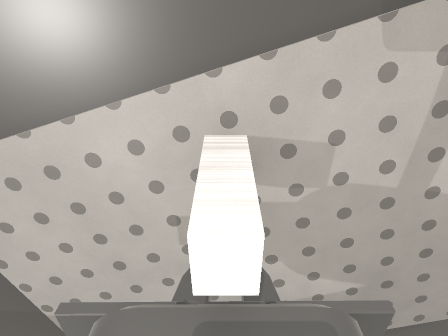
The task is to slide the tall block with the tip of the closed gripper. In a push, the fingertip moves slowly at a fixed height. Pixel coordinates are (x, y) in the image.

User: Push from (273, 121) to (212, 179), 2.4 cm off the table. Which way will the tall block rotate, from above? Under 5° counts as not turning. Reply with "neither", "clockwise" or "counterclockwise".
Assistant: counterclockwise
